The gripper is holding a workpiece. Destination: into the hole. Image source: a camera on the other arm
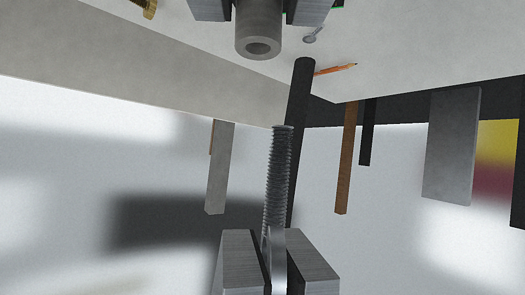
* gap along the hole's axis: 21 mm
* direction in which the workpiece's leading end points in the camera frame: [0.08, -1.00, -0.05]

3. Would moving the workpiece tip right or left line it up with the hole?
left

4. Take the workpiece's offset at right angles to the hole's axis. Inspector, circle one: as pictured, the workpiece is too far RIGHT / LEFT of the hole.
Right
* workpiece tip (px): (282, 125)
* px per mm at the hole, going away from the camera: 1.8
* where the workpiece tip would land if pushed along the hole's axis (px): (284, 40)

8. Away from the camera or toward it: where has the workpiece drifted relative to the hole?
Toward it

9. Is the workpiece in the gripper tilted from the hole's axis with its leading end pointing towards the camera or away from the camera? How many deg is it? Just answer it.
3 deg towards

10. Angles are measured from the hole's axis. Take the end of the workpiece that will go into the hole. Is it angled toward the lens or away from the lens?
Toward the lens
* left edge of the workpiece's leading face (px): (270, 125)
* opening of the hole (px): (257, 50)
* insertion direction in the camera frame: [0.03, -1.00, 0.00]
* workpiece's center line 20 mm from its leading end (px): (275, 204)
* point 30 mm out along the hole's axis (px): (254, 158)
